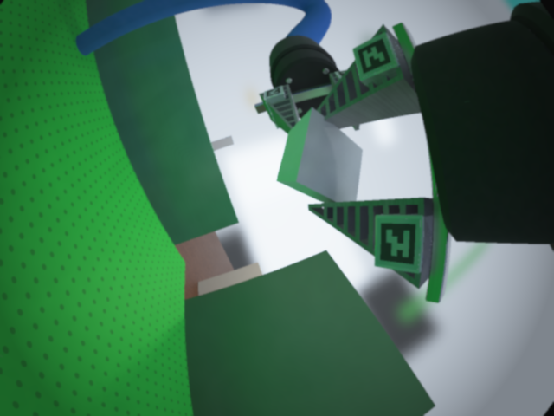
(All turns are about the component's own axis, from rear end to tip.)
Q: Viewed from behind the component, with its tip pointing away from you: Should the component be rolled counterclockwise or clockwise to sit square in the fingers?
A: Counterclockwise
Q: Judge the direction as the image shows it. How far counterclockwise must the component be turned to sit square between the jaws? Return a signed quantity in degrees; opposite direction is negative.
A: 18
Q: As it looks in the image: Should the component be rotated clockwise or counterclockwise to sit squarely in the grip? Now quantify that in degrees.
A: Counterclockwise, 18 degrees
